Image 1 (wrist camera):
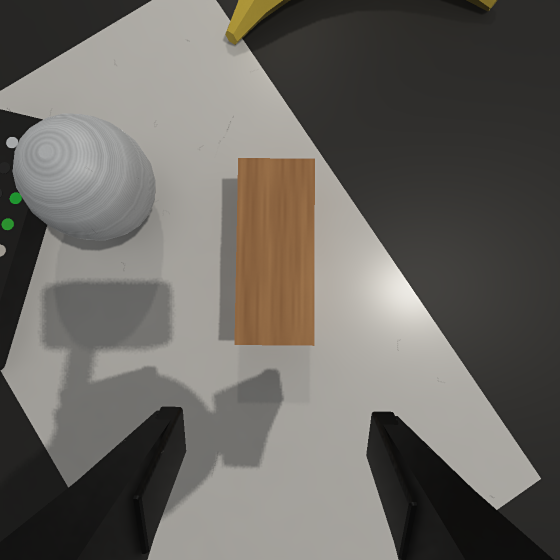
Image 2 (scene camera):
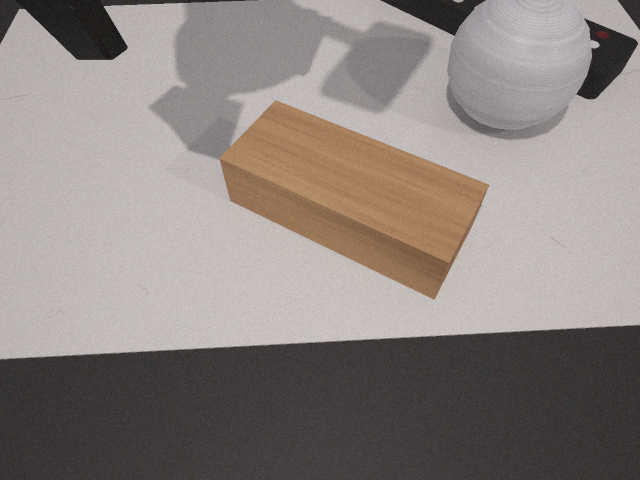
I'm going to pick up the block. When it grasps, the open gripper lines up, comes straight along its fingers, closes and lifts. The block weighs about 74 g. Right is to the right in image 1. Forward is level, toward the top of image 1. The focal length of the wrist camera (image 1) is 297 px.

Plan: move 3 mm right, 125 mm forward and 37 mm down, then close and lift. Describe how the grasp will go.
The fingers miss it, and close on air.
